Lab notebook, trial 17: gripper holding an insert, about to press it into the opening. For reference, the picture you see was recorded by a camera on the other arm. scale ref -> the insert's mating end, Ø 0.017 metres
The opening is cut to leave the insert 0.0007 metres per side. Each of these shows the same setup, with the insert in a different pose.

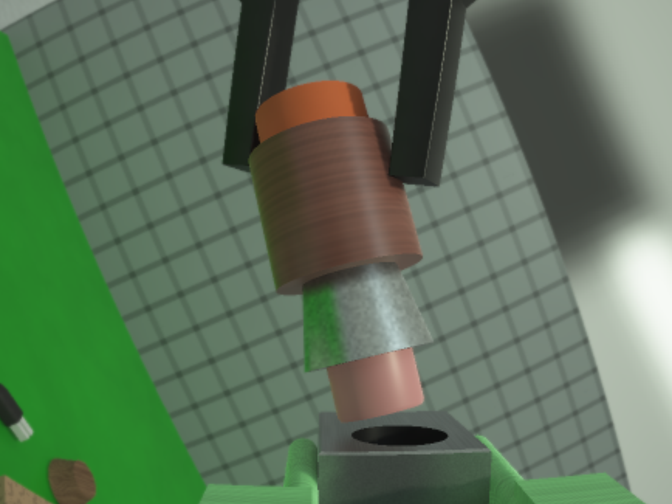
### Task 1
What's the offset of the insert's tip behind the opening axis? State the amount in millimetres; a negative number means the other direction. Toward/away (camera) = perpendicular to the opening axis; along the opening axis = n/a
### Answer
+1.7
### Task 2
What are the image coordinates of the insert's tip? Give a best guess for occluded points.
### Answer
(381, 412)
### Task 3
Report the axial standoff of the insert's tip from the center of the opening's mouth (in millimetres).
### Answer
4.1 mm

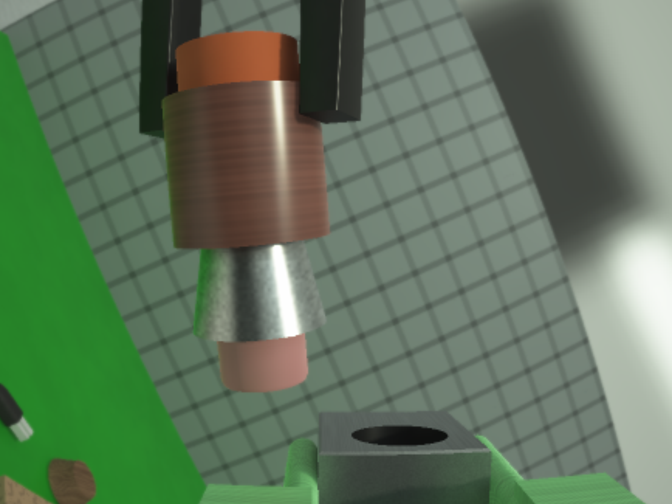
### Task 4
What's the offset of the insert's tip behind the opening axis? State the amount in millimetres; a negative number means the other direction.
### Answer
+3.8
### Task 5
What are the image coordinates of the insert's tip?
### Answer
(265, 379)
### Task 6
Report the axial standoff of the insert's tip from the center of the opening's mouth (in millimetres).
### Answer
10.1 mm

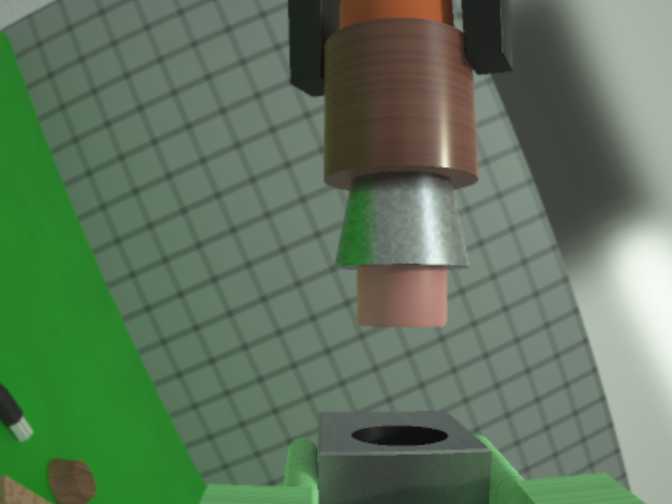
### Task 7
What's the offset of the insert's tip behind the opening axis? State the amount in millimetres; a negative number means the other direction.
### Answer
0.0
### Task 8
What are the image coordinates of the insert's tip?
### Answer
(401, 325)
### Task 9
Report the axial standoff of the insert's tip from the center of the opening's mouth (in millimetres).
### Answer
21.0 mm
